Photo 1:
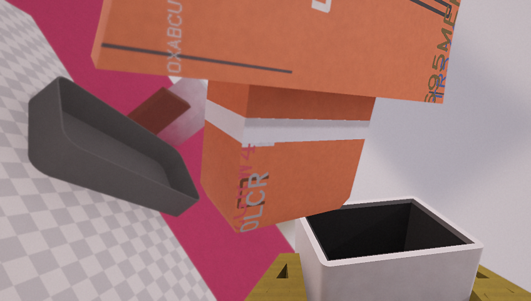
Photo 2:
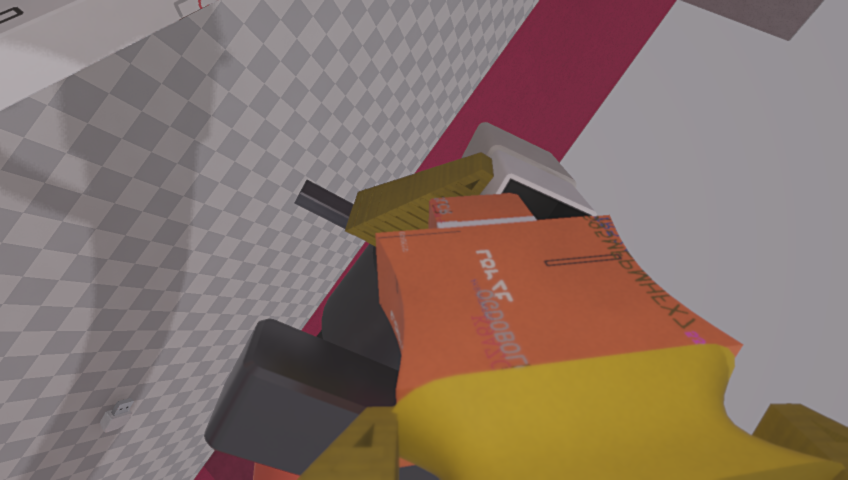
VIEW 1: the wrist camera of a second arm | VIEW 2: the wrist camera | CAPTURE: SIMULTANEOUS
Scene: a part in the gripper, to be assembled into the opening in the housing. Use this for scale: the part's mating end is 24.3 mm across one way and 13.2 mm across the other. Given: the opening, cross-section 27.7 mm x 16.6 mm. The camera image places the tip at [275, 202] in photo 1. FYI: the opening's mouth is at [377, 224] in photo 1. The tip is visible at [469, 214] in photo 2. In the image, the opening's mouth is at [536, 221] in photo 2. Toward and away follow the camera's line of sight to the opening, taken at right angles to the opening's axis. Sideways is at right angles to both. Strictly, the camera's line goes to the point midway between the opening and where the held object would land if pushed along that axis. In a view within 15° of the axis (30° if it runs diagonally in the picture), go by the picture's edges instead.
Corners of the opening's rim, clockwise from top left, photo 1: [304, 210], [412, 199], [468, 241], [329, 257]
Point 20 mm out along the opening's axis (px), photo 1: [388, 133]
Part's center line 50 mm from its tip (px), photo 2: [538, 351]
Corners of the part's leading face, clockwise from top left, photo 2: [432, 198], [509, 193], [504, 229], [431, 235]
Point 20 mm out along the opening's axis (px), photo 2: [554, 255]
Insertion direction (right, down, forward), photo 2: [-0.01, -0.49, 0.87]
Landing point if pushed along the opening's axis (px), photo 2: [466, 201]
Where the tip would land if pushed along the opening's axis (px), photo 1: [275, 243]
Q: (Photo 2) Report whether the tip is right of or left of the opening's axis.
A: Left
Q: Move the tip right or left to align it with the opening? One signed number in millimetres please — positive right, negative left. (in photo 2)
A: +16.9
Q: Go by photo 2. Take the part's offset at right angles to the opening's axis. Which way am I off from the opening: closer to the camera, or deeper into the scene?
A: Closer to the camera.
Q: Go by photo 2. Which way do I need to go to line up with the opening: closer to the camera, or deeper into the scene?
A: Deeper into the scene.
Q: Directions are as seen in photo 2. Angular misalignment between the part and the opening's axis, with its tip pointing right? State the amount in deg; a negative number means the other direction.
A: -6
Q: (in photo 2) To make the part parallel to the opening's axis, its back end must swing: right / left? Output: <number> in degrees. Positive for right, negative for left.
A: -6
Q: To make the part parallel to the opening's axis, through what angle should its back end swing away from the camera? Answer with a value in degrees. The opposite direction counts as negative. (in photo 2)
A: -8
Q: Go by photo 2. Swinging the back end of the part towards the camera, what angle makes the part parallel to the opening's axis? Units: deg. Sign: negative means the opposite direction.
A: +8
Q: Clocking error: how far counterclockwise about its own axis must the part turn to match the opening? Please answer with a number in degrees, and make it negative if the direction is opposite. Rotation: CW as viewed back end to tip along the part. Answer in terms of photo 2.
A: -25
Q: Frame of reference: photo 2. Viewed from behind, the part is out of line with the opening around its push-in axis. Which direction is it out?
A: Counterclockwise
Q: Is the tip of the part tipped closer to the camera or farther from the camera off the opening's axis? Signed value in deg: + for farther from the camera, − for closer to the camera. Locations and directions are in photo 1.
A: -3
